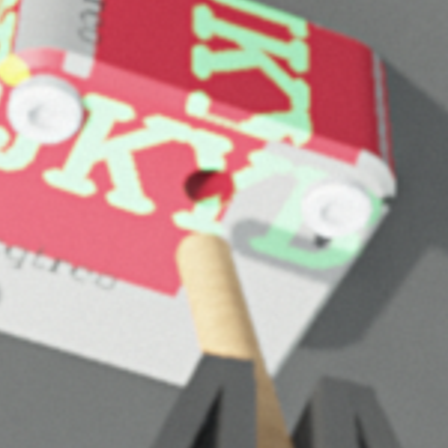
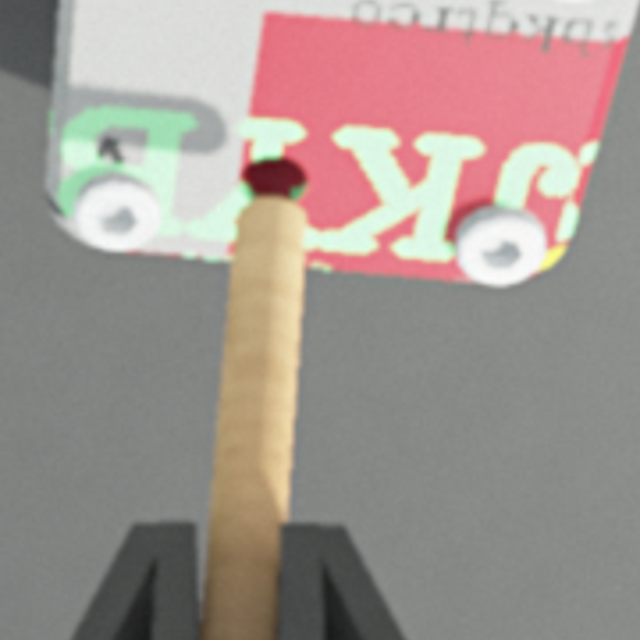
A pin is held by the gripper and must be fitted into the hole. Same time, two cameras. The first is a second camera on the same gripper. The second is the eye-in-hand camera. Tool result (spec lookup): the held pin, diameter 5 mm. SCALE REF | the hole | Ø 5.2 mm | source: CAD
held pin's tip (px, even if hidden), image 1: [203, 252]
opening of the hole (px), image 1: [210, 187]
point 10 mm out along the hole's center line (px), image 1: [208, 263]
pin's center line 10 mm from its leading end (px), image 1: [219, 308]
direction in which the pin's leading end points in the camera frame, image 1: [-0.09, -0.42, 0.90]
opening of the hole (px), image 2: [273, 182]
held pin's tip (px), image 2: [271, 210]
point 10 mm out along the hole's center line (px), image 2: [275, 271]
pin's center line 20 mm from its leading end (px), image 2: [251, 464]
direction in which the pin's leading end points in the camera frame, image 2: [0.12, -0.84, 0.52]
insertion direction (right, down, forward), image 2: [0.06, -0.65, 0.76]
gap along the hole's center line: 6 mm
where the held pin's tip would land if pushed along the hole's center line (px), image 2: [270, 156]
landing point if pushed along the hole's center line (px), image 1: [205, 205]
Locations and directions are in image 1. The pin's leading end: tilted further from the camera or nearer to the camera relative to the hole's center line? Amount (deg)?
further, 16°
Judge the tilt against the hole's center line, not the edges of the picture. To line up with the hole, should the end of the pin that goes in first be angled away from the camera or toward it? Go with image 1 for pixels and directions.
toward
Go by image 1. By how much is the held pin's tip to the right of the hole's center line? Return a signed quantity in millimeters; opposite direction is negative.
0
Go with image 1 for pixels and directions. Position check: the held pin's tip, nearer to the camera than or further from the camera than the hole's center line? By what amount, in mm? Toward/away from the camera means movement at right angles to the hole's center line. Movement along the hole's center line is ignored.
further, 2 mm
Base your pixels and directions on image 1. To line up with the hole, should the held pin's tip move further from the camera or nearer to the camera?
nearer
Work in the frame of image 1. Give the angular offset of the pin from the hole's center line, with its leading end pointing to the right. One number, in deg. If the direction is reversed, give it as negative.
-9
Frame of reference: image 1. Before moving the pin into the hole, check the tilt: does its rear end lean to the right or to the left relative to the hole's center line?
right
